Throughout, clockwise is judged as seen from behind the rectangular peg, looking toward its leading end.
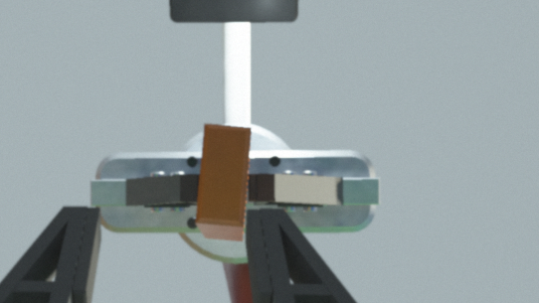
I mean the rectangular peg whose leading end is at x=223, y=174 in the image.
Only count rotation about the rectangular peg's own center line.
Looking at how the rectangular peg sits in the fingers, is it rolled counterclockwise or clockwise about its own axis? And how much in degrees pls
counterclockwise, 5°
